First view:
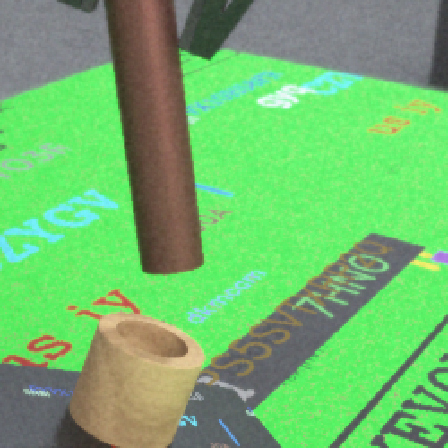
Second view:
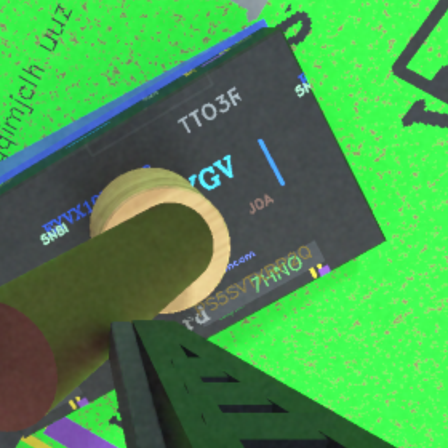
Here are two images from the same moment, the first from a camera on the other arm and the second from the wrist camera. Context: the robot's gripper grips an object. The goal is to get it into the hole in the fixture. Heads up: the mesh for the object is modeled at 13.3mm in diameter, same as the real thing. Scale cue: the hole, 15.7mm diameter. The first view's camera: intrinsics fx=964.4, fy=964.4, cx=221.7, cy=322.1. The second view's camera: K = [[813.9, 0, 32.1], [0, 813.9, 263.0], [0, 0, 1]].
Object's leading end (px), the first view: [173, 265]
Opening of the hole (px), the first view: [152, 338]
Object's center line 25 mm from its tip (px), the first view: [157, 144]
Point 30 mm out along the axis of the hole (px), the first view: [202, 205]
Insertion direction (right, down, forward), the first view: [-0.35, 0.87, 0.34]
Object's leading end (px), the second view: [171, 244]
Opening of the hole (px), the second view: [164, 251]
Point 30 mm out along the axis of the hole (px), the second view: [198, 307]
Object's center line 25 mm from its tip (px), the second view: [114, 284]
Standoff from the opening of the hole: 15 mm
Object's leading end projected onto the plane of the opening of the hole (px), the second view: [157, 223]
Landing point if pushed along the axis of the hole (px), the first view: [150, 327]
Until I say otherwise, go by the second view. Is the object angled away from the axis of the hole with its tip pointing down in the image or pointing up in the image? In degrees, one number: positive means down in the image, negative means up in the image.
1
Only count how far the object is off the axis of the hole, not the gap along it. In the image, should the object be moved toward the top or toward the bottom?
Bottom
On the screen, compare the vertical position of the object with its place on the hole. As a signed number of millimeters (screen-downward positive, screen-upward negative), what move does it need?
+5 mm
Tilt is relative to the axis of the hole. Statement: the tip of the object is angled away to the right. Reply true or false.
true
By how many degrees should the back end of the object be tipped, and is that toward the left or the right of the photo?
27°, toward the right.
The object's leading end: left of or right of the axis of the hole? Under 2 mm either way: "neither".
neither
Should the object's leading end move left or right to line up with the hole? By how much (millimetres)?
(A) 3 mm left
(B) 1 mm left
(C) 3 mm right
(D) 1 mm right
D
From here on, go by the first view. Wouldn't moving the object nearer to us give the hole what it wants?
Yes
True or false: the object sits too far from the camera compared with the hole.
True
